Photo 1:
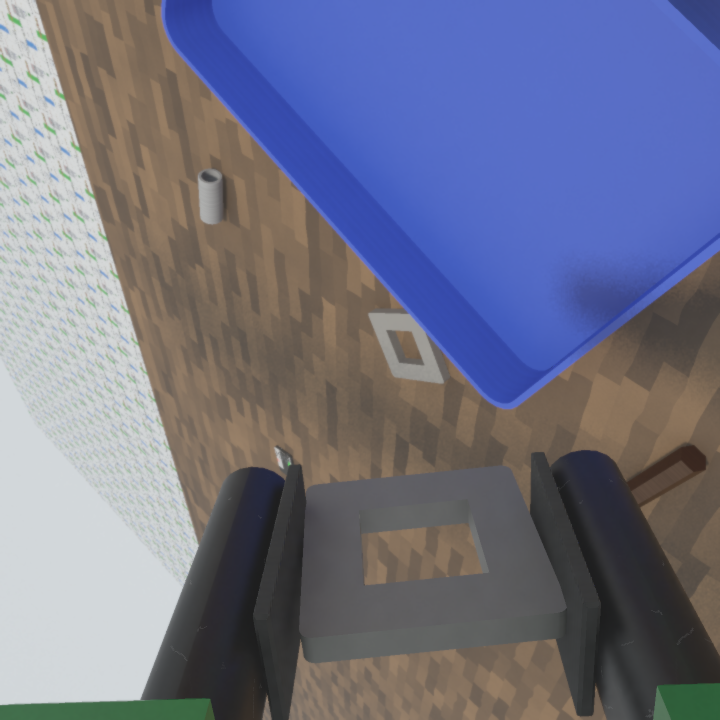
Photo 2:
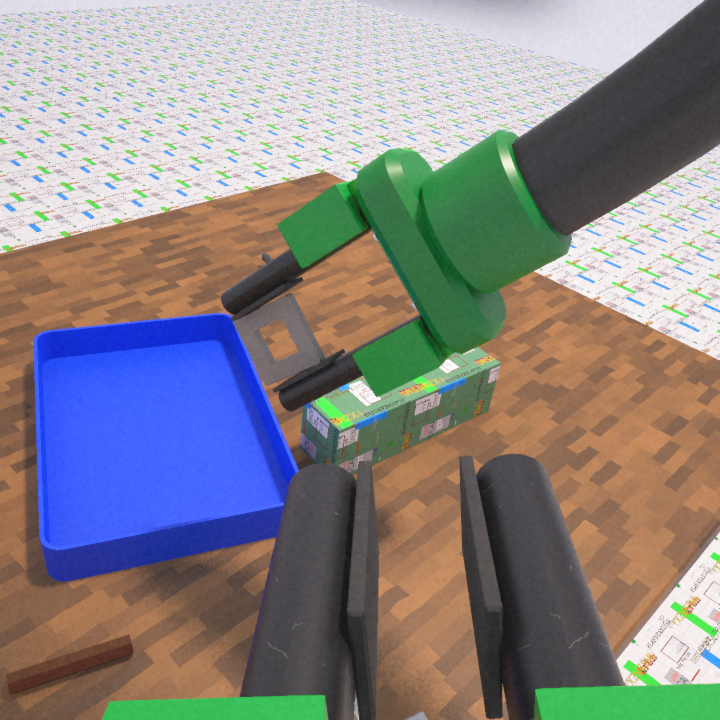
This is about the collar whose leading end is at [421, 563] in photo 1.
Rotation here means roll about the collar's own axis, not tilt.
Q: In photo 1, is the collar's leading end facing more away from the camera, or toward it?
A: Away

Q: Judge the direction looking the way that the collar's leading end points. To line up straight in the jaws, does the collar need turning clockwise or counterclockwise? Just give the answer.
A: Clockwise

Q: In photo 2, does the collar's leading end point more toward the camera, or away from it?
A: Toward

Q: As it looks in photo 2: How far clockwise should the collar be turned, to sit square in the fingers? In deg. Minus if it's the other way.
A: -4
